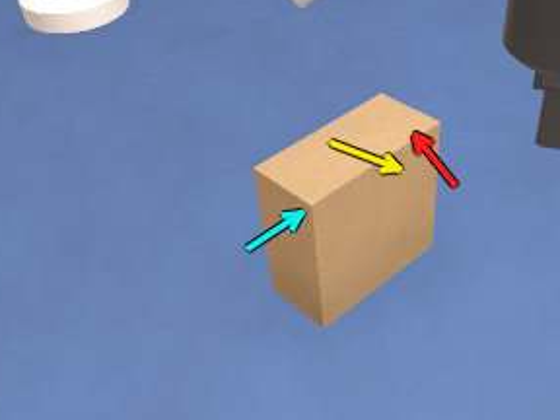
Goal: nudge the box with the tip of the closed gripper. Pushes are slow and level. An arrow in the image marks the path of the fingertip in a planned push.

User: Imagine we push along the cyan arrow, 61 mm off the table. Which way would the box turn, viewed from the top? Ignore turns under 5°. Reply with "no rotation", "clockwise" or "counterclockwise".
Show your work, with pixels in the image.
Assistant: The push goes from (248, 248) to (301, 213).
In the image, it goes mostly right.
The center of mass is at (352, 210). Projected to the push's height, it's at (351, 179).
The push's line passes through the center of mass.
Pushing right, through the center of mass, slides it with almost no turn.
Answer: no rotation
